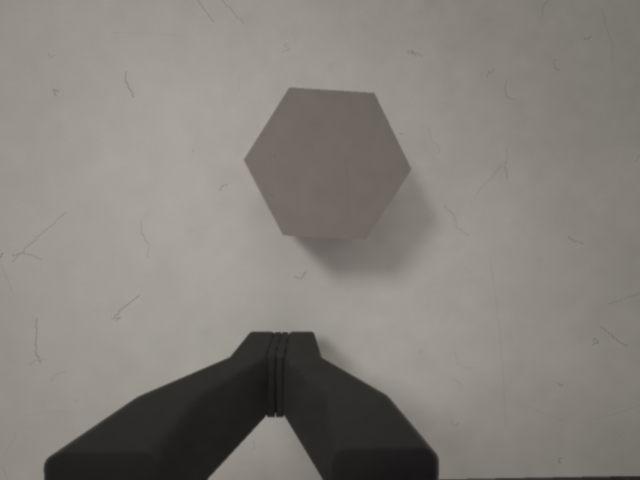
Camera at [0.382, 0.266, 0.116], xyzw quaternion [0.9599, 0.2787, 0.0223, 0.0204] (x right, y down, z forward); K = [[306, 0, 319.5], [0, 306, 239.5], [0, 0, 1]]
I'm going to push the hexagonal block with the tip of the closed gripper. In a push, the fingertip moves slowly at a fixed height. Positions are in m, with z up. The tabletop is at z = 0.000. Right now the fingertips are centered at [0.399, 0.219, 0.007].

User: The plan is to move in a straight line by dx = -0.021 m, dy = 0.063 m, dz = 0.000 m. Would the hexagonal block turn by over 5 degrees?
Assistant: No.
